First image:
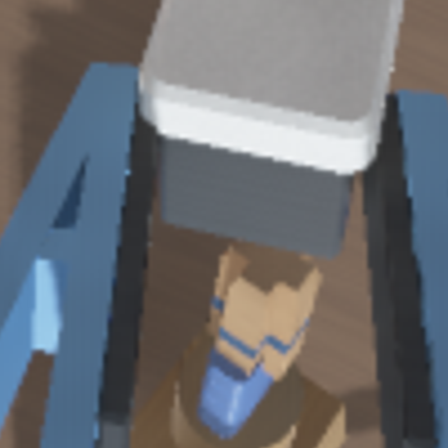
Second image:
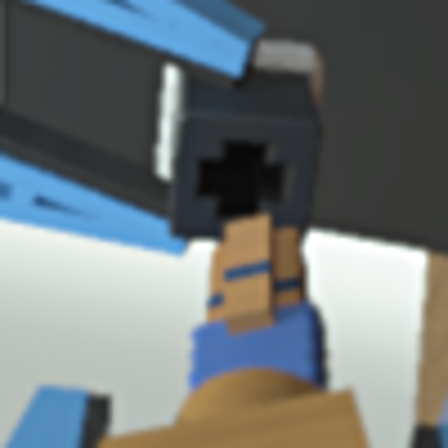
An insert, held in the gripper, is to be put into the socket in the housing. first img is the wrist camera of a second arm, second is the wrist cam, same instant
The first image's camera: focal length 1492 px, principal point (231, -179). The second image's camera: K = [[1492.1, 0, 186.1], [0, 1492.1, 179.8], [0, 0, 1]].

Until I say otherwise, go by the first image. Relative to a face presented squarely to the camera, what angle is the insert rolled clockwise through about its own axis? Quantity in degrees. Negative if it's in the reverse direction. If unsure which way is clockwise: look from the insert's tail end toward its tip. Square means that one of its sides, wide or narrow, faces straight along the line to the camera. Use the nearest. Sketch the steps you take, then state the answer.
Across its tip, its midline runs from (242, 237) to (305, 279)
Square to the camera, that would run from (237, 248) to (310, 268)
So it's rolled about 20° counterclockwise
=> -20
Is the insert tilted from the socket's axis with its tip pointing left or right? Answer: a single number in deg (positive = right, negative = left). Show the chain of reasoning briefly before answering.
Tip at (273, 258)
30 mm back along its center line: (242, 383)
If it were straight, that would be at (262, 378)
The difference has a component of 19.1 px left
At about 8.27 px/mm, that's 19.1 / 8.27 = 2.3 mm
Its tail end leans asin(2.3 / 30) = 4° that way, so its tip points right
=> 4
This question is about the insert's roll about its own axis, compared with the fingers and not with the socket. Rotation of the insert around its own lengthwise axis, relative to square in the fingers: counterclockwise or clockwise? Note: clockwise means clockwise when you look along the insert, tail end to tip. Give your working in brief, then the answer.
Across its tip, its midline runs from (242, 237) to (305, 279)
Square in the fingers, that would run from (237, 248) to (310, 268)
So it's rolled about 21° counterclockwise
=> Counterclockwise
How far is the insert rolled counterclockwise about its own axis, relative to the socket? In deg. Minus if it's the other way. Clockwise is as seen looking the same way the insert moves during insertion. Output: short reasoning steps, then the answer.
Across its tip, its midline runs from (242, 237) to (305, 279)
Matched to the socket, that would run from (237, 248) to (310, 268)
So it's rolled about 21° counterclockwise
=> 21
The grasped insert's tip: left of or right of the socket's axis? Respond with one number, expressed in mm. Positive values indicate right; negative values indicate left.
1.6
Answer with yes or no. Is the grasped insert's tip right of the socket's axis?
Yes
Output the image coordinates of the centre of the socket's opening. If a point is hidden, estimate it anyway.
(266, 163)
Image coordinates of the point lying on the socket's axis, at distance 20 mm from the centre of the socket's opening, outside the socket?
(258, 263)
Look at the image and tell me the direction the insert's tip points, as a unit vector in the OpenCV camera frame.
[0.11, -0.71, -0.70]
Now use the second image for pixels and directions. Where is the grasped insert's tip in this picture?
(259, 250)
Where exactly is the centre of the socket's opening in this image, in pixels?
(244, 183)
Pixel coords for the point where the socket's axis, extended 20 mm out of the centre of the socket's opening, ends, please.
(250, 262)
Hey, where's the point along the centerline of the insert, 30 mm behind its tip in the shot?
(258, 423)
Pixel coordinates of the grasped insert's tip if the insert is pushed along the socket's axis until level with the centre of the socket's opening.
(252, 173)
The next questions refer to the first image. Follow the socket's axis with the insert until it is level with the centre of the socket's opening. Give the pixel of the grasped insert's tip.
(283, 158)
